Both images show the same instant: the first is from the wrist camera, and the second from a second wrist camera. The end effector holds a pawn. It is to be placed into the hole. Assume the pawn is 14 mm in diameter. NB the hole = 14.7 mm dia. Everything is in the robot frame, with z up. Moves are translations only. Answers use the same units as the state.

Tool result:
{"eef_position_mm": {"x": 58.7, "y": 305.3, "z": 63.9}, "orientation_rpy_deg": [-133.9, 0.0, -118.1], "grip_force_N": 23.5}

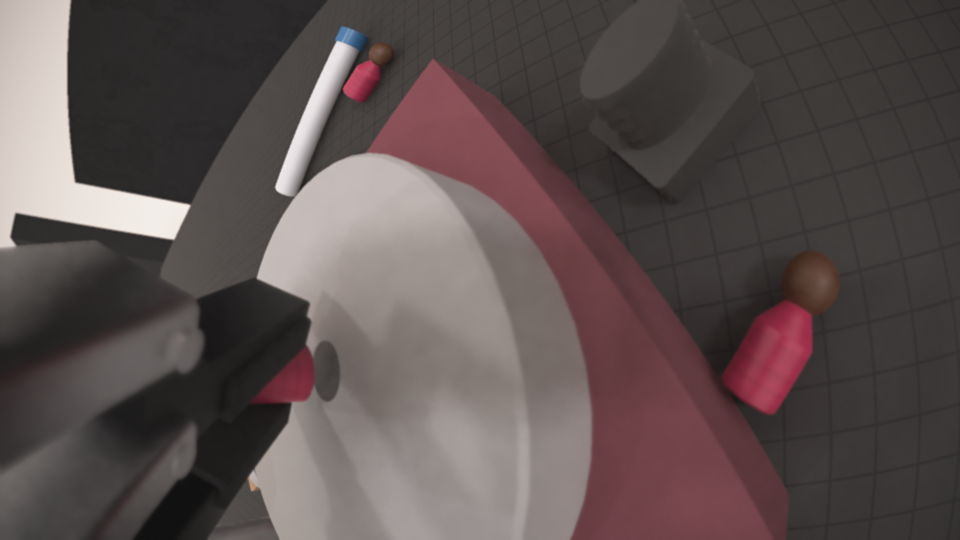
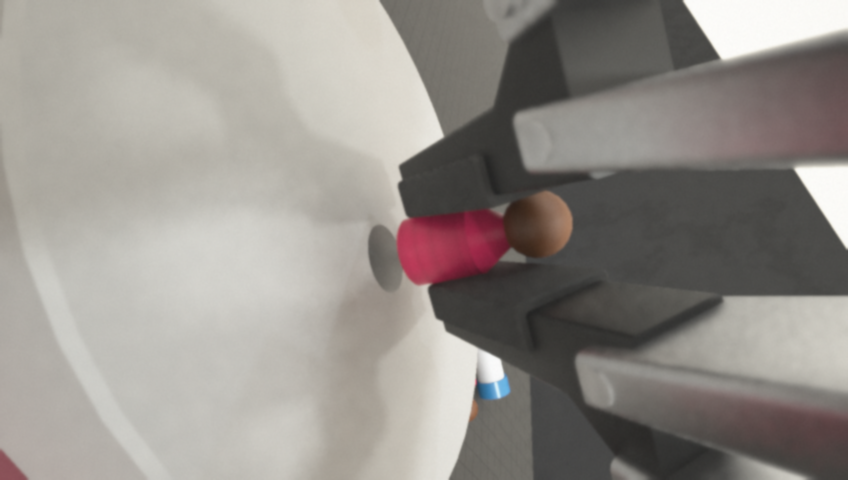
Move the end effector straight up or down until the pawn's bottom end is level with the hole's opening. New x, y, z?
{"x": 58.7, "y": 305.3, "z": 57.9}

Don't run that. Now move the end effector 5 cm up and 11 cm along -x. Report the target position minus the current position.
{"x": -110.0, "y": 0.0, "z": 50.0}

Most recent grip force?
23.5 N
